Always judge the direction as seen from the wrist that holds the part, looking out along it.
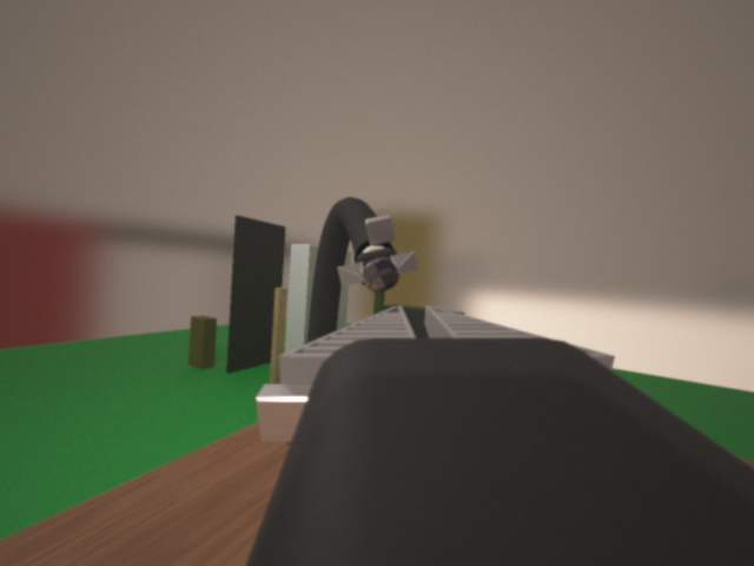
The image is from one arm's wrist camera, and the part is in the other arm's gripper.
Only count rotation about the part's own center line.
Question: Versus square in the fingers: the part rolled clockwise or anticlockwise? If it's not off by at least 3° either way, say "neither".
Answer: Clockwise
